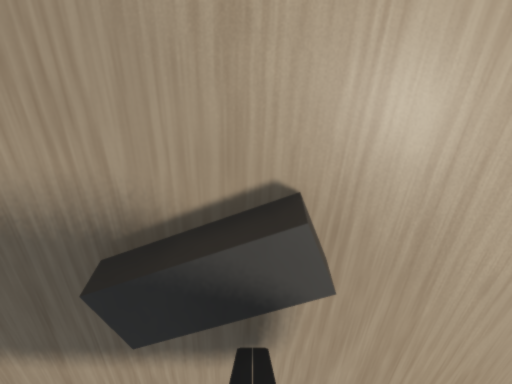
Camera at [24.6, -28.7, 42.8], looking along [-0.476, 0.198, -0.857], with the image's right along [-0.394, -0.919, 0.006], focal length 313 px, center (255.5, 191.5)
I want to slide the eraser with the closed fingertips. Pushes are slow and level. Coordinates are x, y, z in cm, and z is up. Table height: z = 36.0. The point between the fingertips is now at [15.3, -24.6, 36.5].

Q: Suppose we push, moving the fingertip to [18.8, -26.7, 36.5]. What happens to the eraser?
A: It slides, and turns counterclockwise by about 25° (seen from above).
